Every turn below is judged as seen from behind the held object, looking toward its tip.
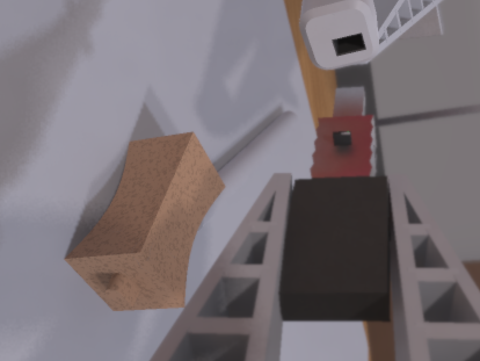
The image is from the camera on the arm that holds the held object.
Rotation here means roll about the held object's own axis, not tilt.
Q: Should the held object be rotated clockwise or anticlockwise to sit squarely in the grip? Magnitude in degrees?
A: 7° clockwise
